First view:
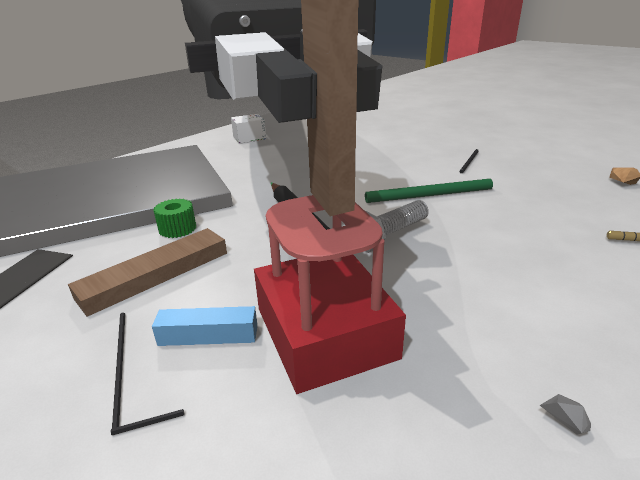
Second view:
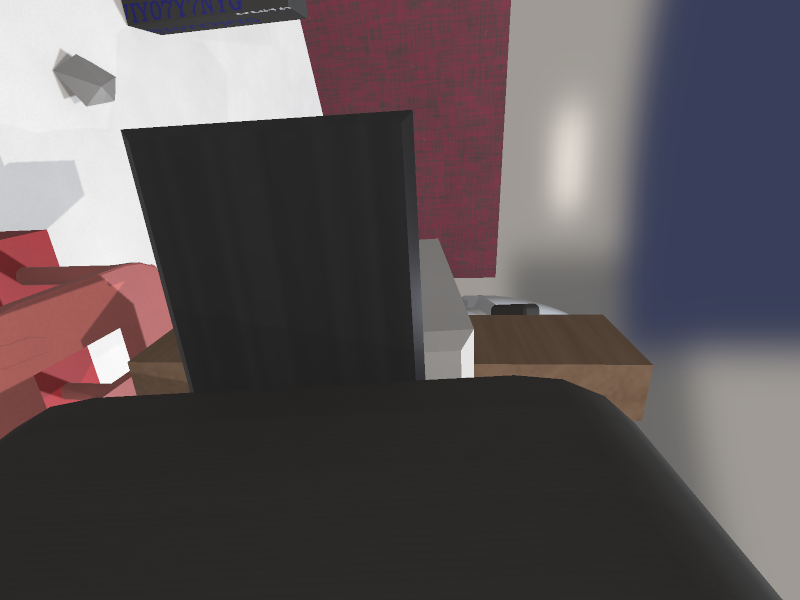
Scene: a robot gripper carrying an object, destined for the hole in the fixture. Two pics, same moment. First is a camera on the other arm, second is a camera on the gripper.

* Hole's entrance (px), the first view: [328, 216]
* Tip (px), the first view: [331, 200]
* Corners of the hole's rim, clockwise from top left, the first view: [307, 208], [330, 204], [349, 224], [325, 229]
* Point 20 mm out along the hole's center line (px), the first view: [327, 178]
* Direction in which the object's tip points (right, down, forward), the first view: [0.03, 0.81, 0.59]
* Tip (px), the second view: [168, 360]
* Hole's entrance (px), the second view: [95, 371]
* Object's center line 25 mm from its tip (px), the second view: [276, 360]
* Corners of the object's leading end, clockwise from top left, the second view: [127, 362], [190, 315], [199, 358], [141, 414]
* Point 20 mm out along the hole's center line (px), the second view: [181, 373]
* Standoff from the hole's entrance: 11.8 mm
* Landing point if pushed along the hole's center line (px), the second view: [122, 359]
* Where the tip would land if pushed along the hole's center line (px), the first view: [332, 223]
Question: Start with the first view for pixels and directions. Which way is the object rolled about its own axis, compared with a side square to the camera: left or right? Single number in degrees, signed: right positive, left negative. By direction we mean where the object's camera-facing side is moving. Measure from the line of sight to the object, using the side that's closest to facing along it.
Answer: 23
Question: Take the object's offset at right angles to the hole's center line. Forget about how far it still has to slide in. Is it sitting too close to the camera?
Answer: Yes
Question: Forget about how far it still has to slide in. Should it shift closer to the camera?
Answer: No
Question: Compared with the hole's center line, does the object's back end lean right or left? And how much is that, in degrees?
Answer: 0 degrees
